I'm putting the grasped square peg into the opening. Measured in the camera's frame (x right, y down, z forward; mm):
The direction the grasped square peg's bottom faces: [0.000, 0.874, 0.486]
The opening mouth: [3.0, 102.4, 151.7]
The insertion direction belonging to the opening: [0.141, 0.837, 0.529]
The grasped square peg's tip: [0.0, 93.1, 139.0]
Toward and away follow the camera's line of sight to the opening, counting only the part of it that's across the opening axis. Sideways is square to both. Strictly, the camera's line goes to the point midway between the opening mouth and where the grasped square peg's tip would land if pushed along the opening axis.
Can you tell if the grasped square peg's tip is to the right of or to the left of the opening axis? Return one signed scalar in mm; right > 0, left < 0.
-2
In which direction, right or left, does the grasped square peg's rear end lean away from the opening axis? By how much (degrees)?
right, 8.7°
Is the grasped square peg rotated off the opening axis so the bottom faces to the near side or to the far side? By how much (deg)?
near side, 0.8°
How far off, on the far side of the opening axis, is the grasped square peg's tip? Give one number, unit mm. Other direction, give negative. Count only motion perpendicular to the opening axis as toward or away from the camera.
-5
